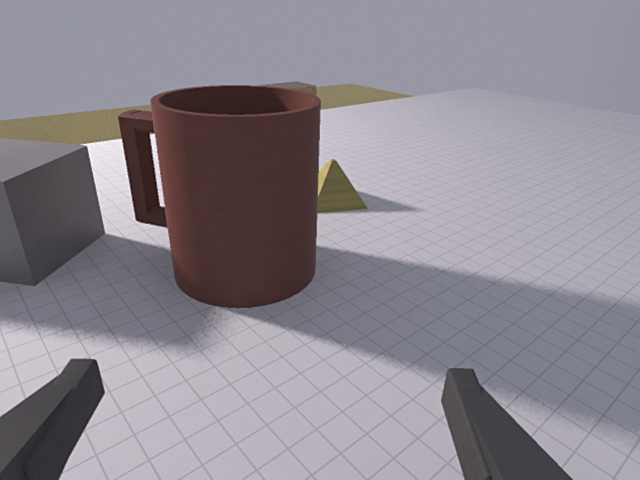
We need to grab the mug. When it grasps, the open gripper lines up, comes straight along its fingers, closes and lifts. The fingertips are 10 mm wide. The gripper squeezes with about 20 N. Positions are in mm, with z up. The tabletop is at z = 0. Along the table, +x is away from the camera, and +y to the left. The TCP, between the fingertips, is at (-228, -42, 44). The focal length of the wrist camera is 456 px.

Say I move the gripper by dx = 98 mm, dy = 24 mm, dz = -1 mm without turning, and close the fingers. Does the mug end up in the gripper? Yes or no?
No
